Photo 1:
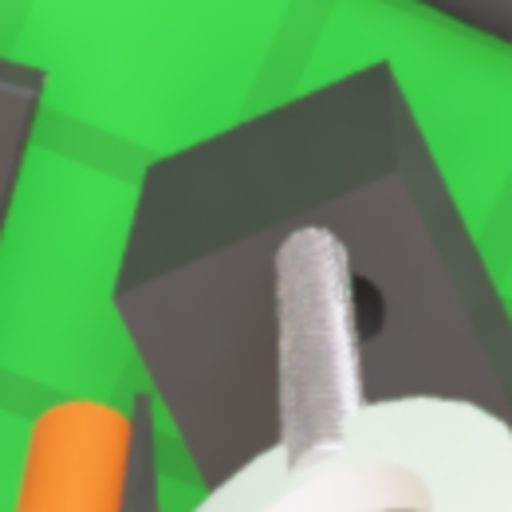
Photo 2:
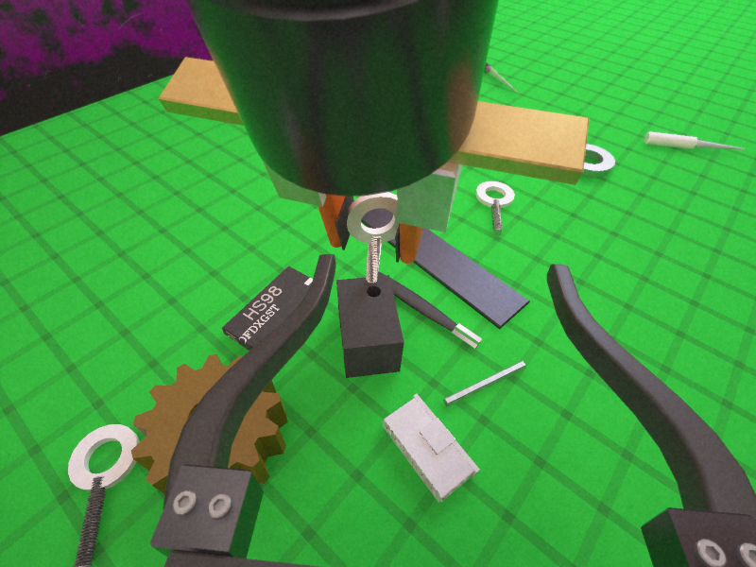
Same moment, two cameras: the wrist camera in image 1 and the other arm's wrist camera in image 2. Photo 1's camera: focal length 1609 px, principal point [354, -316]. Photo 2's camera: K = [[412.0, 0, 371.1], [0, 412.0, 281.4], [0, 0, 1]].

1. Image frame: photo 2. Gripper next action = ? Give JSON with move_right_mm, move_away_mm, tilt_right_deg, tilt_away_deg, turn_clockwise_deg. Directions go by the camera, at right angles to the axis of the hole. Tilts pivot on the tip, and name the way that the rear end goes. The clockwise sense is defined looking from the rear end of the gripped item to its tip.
{"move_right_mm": 1.2, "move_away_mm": -6.3, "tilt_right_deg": -3, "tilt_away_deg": 1, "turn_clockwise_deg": 0}
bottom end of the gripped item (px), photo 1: [311, 259]
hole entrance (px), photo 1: [344, 312]
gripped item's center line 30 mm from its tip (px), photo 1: [327, 475]
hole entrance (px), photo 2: [373, 291]
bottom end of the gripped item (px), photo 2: [371, 279]
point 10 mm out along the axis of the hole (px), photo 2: [374, 278]
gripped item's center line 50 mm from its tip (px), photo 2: [378, 200]
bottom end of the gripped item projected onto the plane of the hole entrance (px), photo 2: [371, 281]
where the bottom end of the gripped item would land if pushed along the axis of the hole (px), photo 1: [311, 249]
